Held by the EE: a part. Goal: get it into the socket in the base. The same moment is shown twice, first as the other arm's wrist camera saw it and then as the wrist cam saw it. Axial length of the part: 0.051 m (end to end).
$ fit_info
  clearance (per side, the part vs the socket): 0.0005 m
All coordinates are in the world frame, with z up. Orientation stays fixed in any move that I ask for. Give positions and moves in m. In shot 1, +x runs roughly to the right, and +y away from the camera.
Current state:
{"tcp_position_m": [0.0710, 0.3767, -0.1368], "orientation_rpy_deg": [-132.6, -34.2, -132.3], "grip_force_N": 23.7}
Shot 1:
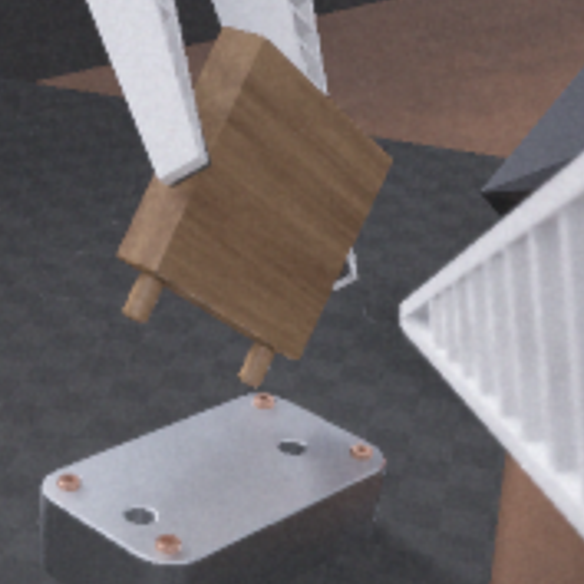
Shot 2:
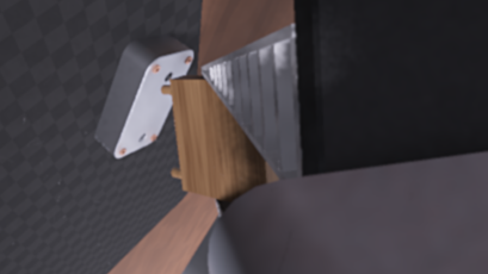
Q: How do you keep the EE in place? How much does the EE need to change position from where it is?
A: [0.0000, 0.0000, 0.0000]

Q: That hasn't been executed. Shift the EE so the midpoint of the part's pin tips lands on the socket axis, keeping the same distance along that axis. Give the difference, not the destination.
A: [0.0067, -0.0126, 0.0000]
